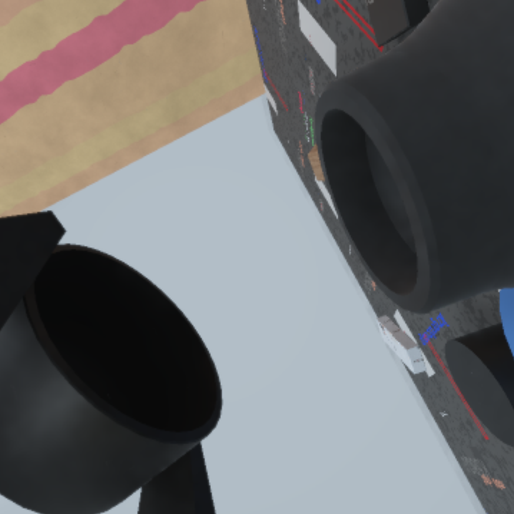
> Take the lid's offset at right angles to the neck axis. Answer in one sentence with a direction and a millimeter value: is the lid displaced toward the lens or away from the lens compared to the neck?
It is displaced 1.6 mm toward the lens.
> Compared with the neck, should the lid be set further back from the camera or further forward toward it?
Further back
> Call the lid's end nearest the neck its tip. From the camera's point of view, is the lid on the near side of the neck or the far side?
The near side.
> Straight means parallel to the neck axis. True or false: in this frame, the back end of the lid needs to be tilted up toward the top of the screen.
True
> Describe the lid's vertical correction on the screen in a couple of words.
Move it up
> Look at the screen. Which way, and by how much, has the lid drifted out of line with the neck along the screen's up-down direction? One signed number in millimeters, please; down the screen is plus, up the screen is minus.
+5.2 mm
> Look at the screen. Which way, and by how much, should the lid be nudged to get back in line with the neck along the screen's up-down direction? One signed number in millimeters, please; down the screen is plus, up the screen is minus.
-5.2 mm
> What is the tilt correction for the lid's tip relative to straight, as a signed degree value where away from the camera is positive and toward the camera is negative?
+7°
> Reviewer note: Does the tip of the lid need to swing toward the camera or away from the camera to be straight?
The tip needs to swing 7° away from the camera.
